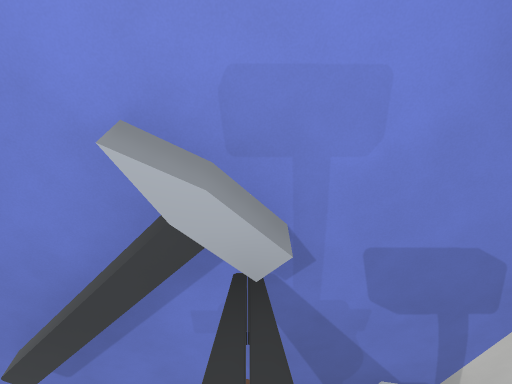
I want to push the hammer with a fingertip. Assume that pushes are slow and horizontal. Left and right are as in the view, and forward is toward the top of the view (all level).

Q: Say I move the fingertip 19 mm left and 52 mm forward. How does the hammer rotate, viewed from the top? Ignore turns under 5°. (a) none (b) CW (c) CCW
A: c
